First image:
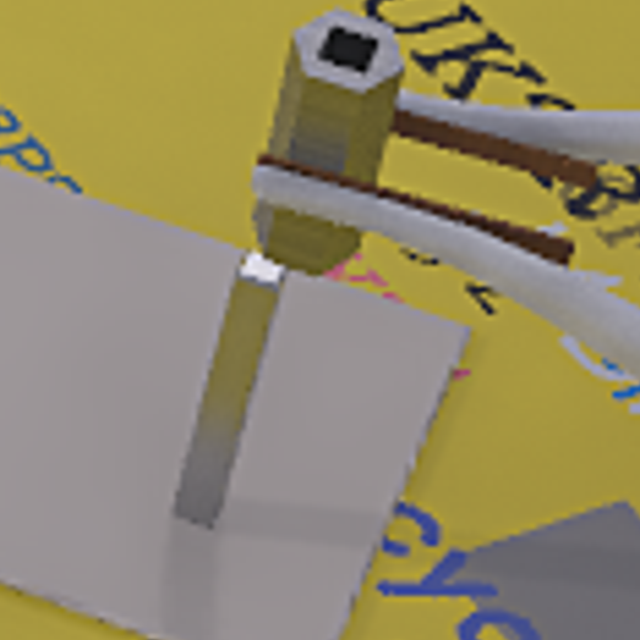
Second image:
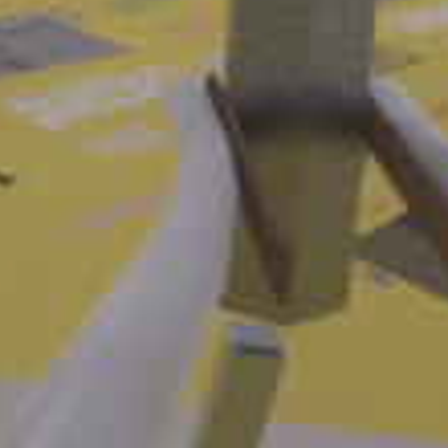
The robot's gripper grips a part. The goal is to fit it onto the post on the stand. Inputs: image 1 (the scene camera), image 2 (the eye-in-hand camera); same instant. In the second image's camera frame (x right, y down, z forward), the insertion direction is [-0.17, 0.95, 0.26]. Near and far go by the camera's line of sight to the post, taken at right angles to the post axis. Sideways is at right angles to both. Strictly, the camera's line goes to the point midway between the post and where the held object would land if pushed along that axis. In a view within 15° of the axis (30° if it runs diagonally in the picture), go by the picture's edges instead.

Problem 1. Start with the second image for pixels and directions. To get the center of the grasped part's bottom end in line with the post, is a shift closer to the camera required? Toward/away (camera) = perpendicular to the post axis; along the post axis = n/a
no

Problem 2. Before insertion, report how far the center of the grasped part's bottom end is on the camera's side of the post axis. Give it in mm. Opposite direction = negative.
4.3

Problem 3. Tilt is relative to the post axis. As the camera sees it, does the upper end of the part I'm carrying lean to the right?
No

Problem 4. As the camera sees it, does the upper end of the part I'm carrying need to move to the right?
Yes

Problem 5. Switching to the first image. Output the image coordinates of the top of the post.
(263, 267)

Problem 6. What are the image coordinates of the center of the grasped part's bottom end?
(304, 237)

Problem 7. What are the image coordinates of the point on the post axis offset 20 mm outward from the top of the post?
(293, 156)

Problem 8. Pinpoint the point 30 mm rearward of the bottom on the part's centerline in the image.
(339, 90)

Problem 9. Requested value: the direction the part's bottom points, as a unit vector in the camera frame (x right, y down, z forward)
[0.04, 0.65, 0.76]

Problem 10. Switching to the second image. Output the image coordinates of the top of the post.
(257, 334)

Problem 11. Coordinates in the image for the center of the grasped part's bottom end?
(279, 293)

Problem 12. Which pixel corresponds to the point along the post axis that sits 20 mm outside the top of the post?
(304, 167)

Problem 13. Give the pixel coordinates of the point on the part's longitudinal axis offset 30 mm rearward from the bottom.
(299, 10)

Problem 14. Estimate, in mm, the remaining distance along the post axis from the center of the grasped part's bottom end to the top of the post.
7.5 mm

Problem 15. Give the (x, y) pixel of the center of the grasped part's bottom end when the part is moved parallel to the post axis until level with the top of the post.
(260, 355)

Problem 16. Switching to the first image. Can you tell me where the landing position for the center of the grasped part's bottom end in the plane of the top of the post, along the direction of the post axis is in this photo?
(293, 278)
